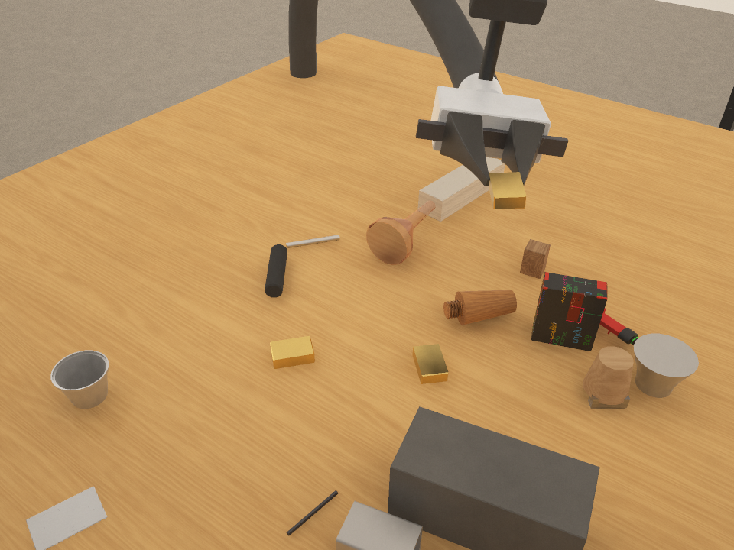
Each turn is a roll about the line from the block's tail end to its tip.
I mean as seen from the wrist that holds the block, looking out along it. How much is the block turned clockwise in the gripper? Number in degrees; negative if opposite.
11
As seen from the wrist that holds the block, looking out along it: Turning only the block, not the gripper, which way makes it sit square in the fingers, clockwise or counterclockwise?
counterclockwise
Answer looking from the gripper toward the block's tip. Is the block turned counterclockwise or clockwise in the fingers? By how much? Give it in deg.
clockwise, 11 degrees
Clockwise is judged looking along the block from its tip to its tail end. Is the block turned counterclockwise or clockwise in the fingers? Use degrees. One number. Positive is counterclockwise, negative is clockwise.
11
